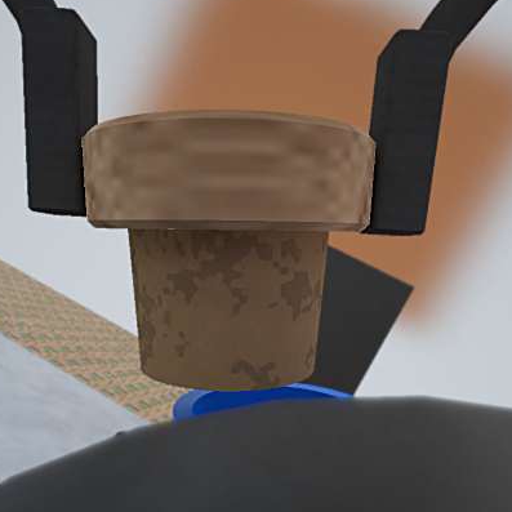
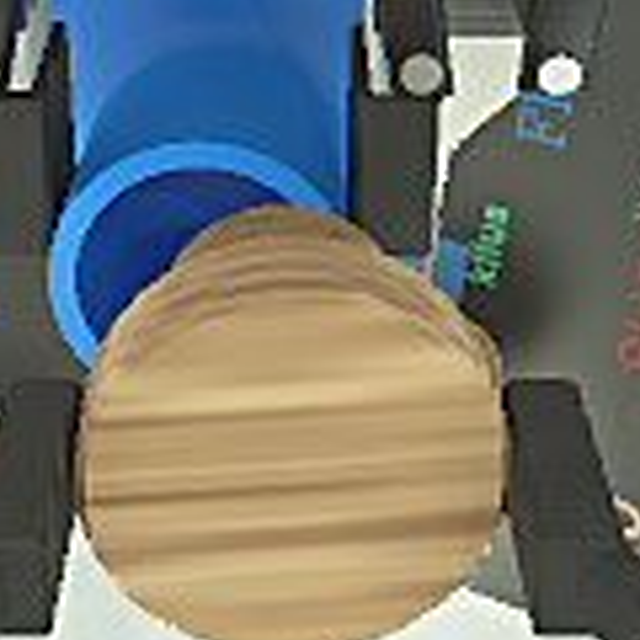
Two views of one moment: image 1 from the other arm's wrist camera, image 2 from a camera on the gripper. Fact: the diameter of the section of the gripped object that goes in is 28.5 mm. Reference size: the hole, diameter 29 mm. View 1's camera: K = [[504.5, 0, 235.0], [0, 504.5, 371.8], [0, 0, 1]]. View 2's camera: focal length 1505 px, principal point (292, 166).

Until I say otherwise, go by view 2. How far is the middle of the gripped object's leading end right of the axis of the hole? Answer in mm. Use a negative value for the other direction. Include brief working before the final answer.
Leading end at (280, 315), hole at (201, 283)
Gap along the axis ≈ 7.1 mm
Pushed straight in, it lands at (281, 285)
Its miss has a component of 80.0 px right
Scale that way ≈ 8.73 px/mm
Offset = 80.0 / 8.73 = 9.2 mm
Answer: 9.2
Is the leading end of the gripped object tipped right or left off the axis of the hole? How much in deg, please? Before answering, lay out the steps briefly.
Leading end at (280, 315)
30 mm back along its center line: (293, 472)
If it were straight, that would be at (278, 473)
The difference has a component of 14.9 px right
At about 10.88 px/mm, that's 14.9 / 10.88 = 1.4 mm
Its tail end leans asin(1.4 / 30) = 3° that way, so its leading end points left
Answer: Left, 3 degrees
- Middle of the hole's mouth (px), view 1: (281, 411)
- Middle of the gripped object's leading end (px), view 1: (227, 365)
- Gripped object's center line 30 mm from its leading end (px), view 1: (229, 160)
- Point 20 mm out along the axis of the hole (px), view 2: (190, 374)
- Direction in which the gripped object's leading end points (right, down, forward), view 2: [-0.05, -0.39, 0.92]
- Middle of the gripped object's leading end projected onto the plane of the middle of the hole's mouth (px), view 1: (225, 407)
